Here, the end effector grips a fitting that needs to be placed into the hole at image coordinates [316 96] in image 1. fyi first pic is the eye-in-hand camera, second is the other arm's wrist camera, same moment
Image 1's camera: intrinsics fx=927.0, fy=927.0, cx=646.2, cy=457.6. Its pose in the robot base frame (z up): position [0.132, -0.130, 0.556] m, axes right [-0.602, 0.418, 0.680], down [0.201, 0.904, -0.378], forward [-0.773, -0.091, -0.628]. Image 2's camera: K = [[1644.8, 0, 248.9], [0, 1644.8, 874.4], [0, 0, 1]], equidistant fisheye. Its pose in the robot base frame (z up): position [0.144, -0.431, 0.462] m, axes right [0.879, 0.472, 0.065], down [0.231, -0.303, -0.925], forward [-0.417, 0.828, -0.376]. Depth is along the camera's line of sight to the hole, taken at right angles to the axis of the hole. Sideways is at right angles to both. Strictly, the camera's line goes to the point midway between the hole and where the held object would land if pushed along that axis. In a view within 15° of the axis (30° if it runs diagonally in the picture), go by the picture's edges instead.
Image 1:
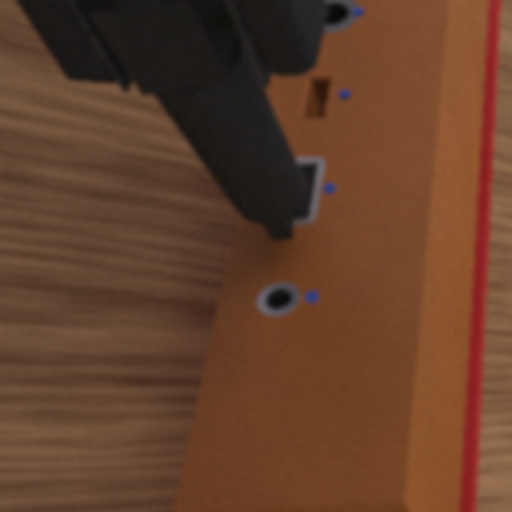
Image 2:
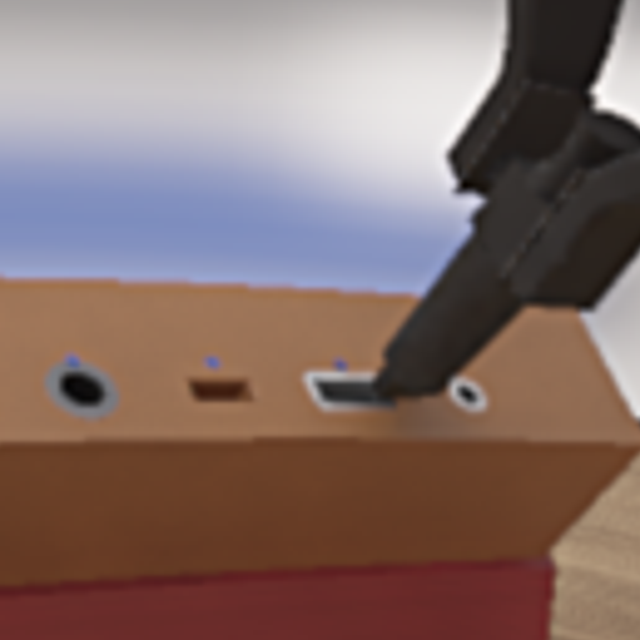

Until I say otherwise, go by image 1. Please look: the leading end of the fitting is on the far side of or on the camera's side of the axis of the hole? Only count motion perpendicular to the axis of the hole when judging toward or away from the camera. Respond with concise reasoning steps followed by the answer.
Image 1: tip at [283, 216], hole at [316, 96]
Image 2: tip at [395, 391], hole at [223, 389]
Let g be the gap along the axis, d the offset away from image 1's camera, and s the offset to the right in image 1
s ≈ -12.6 mm
In image 1 it looks -14.9 mm out along the axis: 0.8 g + 0.61 d + 0.03 s = -14.9
In image 2 it looks 13.2 mm out along the axis: 0.75 g - 0.6 d + 0.28 s = 13.2
Solving: g = 1.6 mm, d = -25.9 mm
=> Camera's side
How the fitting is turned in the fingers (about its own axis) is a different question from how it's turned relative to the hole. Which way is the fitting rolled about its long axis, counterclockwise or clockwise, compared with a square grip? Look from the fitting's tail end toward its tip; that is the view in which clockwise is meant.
Counterclockwise
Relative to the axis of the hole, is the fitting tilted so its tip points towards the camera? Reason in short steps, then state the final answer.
If it were straight, the fitting would be seen about 47° from end-on
It's seen about 43° from end-on
Its tail end leans 47 - 43 = 4° towards the camera, so its tip points away from the camera
=> No
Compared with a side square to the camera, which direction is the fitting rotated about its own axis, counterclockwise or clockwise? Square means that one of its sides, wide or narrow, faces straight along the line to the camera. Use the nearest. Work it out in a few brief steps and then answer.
Across its tip, its midline runs from [273, 218] to [293, 215]
Square to the camera, that would run from [274, 220] to [292, 212]
So it's rolled about 22° clockwise
=> Clockwise
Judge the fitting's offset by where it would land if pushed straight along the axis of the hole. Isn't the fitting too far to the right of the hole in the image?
No
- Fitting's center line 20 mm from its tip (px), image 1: [229, 122]
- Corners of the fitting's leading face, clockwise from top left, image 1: [273, 195], [292, 192], [293, 239], [274, 241]
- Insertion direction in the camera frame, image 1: [0.01, 0.48, 0.88]
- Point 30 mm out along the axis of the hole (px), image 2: [312, 243]
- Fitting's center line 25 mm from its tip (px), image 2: [488, 282]
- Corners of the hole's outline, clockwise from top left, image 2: [188, 379], [249, 380], [256, 399], [196, 398]
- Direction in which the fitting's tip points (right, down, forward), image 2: [-0.47, 0.44, 0.77]
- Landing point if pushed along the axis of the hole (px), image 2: [391, 397]
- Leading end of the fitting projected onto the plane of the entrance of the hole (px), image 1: [286, 223]
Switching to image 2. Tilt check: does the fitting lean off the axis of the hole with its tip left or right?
Left
